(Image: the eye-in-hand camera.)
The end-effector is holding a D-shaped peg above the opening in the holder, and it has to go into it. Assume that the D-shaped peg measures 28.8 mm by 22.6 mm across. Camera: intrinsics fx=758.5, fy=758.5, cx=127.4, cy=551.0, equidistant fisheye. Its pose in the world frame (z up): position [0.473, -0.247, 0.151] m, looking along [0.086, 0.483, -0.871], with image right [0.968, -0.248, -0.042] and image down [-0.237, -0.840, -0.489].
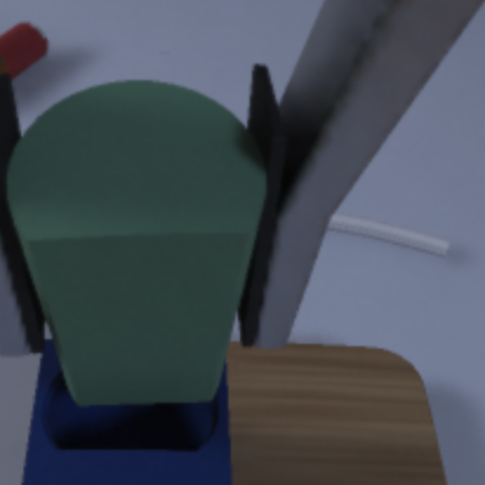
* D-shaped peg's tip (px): (143, 360)
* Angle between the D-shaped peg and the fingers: 14°
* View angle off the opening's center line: 40°
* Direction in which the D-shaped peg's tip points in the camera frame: [0.03, 0.12, 0.99]
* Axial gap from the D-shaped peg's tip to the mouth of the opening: 8 mm
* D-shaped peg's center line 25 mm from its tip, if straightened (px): (138, 253)
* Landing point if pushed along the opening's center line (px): (144, 388)
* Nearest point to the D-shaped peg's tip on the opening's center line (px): (128, 378)
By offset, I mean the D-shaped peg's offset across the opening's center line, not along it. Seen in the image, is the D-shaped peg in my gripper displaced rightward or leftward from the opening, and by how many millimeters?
Rightward, 3 mm
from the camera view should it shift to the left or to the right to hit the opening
to the left
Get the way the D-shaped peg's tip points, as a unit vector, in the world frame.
[0.09, 0.37, -0.92]
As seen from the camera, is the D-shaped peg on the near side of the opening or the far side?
far
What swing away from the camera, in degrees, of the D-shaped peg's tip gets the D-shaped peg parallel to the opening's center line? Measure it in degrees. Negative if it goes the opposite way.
-22
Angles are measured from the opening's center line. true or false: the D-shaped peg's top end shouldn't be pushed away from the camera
false
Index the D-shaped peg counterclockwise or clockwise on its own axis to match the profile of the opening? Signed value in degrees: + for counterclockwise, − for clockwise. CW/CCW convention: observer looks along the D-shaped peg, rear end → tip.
-3
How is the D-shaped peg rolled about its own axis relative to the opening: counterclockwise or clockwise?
Counterclockwise
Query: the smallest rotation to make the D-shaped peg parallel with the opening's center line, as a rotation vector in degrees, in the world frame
[-22, 5, 0]
